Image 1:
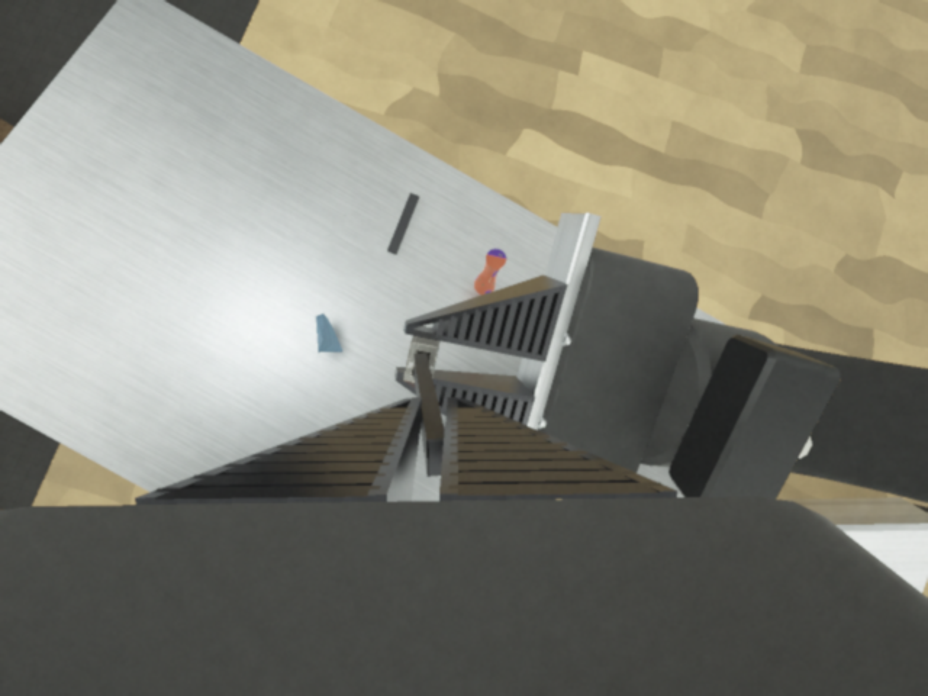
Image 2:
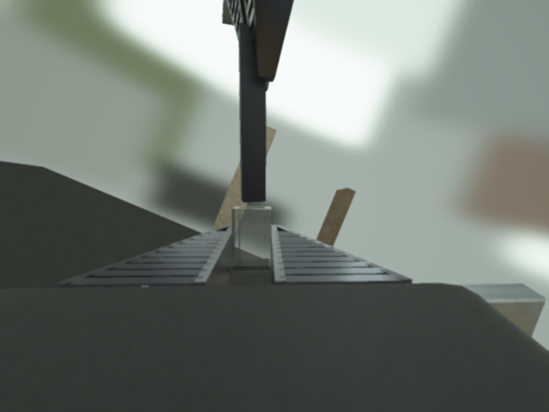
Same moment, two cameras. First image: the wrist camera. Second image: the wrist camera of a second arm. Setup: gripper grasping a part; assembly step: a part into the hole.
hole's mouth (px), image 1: [420, 364]
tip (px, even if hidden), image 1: [420, 365]
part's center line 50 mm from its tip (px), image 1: [433, 438]
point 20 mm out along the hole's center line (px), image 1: [415, 385]
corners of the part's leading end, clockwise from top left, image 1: [414, 354], [425, 354], [425, 376], [415, 376]
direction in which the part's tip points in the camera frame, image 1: [-0.18, -0.29, 0.94]
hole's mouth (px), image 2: [252, 207]
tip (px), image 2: [253, 201]
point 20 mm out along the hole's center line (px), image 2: [252, 154]
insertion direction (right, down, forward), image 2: [-0.01, 1.00, 0.09]
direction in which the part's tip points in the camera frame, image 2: [-0.02, 0.97, 0.23]
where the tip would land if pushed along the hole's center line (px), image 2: [253, 207]
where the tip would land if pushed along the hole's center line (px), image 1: [420, 363]

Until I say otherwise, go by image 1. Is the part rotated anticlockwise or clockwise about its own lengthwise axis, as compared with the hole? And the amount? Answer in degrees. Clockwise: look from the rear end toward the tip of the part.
anticlockwise, 12.4°

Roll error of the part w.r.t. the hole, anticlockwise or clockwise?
anticlockwise

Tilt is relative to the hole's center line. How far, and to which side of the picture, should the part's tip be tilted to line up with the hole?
8.2° to the right

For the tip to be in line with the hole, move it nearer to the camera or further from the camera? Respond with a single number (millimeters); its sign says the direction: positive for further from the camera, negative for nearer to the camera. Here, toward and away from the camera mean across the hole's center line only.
0.4

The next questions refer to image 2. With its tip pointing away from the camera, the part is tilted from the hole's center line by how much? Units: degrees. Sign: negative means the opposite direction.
8.2

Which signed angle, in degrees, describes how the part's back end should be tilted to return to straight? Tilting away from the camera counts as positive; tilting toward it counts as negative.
+8.2°
